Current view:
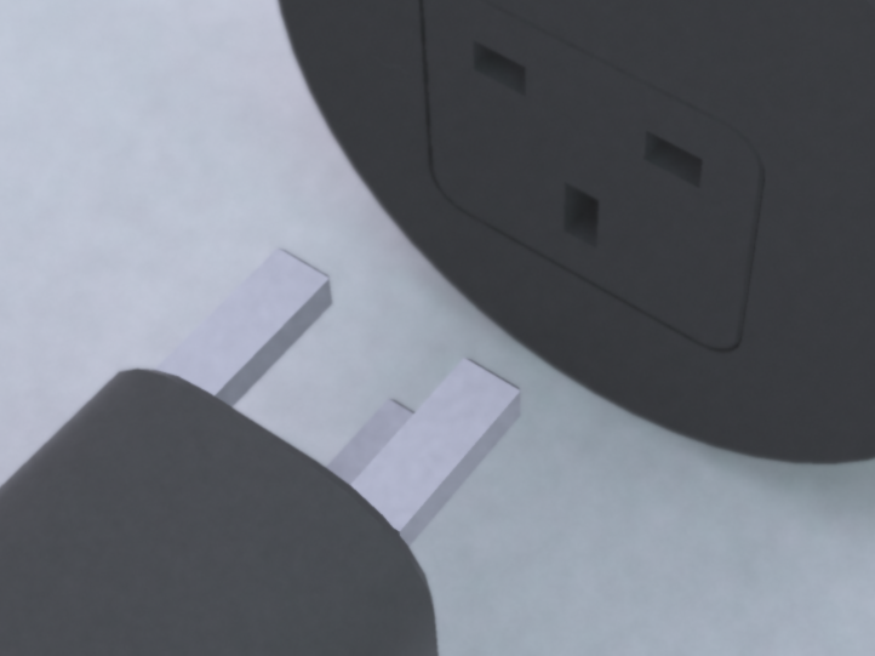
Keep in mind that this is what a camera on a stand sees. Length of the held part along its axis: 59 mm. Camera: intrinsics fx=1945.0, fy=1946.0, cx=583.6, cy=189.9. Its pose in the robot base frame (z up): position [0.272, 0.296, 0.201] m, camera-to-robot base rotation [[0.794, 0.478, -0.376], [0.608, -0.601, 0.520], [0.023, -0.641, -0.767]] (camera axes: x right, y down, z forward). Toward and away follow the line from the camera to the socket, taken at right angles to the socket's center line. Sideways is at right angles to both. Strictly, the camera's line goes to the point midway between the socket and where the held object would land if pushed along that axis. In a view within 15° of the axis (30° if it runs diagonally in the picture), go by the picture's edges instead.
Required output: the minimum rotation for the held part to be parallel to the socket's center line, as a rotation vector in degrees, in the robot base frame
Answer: [0, 0, 0]

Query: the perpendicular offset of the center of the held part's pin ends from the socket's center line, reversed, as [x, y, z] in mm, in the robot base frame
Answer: [-2.9, -0.1, -3.3]

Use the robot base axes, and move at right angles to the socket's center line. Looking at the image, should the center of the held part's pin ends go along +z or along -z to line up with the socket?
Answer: -z

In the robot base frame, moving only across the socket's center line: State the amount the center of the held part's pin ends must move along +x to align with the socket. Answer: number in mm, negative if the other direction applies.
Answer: -3

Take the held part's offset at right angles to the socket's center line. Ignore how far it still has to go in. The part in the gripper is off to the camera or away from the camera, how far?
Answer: To the camera, 4 mm.

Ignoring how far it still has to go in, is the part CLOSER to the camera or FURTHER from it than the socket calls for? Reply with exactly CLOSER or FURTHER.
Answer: CLOSER

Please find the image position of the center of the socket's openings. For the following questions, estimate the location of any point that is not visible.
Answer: (582, 172)

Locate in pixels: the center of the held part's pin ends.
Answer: (405, 384)

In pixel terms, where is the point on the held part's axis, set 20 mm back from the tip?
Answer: (270, 532)

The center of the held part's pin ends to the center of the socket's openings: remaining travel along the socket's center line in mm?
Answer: 35 mm

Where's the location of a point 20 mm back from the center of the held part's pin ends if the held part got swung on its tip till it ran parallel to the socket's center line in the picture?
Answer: (270, 532)

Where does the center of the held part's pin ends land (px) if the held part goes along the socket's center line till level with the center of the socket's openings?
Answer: (605, 163)
